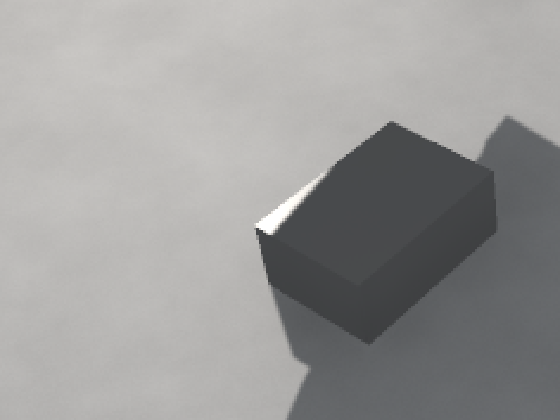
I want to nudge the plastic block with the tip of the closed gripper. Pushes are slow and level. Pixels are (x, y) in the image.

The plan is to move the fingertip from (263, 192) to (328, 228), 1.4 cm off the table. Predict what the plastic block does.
It slides, and turns counterclockwise by about 15° (seen from above).
